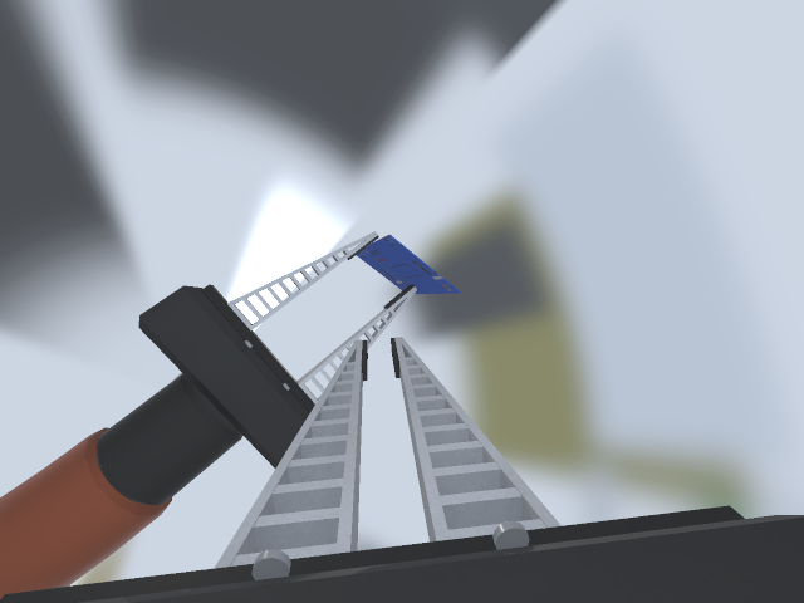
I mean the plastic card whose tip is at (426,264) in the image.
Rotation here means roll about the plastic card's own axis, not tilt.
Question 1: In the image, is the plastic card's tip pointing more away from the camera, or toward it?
Toward

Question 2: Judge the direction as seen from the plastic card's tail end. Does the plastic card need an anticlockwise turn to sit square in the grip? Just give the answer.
Yes
